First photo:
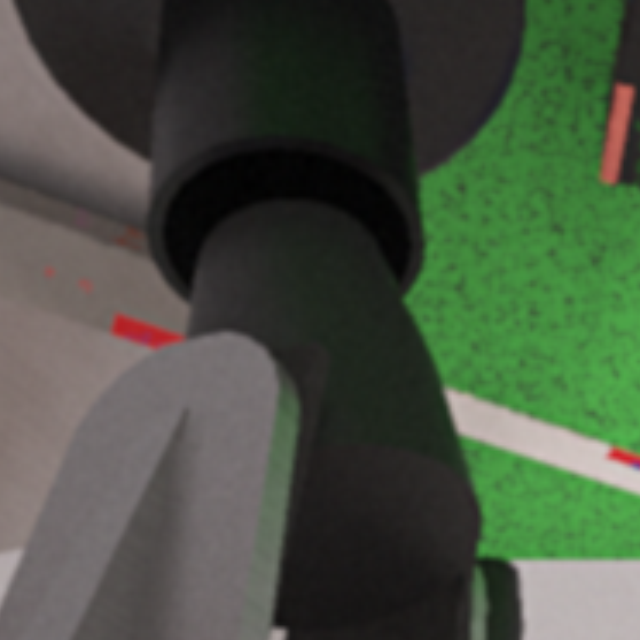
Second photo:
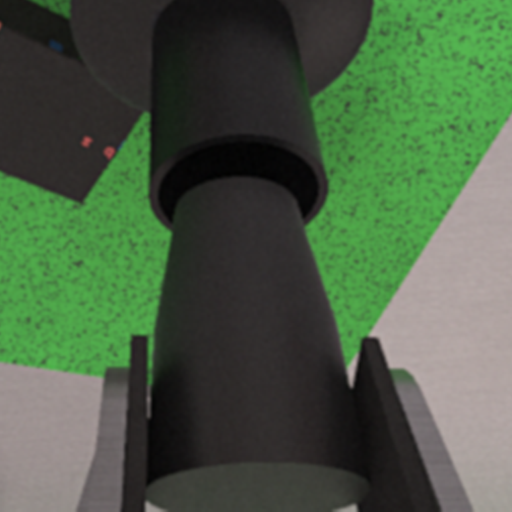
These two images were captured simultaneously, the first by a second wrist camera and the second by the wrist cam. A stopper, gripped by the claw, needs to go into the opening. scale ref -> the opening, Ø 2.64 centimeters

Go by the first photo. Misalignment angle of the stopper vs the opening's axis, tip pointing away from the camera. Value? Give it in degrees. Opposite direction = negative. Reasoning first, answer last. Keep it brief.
If it were straight, the stopper would be seen about 42° from end-on
It's seen about 40° from end-on
Its tail end leans 42 - 40 = 2° towards the camera, so its tip points away from the camera
Answer: 2
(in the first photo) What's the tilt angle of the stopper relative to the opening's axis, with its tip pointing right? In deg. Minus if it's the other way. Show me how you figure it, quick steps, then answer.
Tip at [292, 272]
30 mm back along its center line: [325, 473]
If it were straight, that would be at [299, 483]
The difference has a component of 26.3 px right
At about 10.84 px/mm, that's 26.3 / 10.84 = 2.4 mm
Its tail end leans asin(2.4 / 30) = 5° that way, so its tip points left
Answer: -5
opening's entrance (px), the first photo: [291, 245]
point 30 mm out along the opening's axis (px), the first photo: [297, 451]
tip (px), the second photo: [236, 211]
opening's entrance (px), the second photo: [238, 195]
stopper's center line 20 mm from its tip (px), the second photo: [245, 337]
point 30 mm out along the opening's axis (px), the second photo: [256, 380]
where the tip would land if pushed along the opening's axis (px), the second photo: [234, 194]
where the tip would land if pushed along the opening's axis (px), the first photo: [291, 250]
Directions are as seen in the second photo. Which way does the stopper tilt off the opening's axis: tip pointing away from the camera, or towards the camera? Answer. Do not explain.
towards
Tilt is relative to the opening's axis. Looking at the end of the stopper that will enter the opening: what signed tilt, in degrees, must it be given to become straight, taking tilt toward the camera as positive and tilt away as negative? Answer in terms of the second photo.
-5°
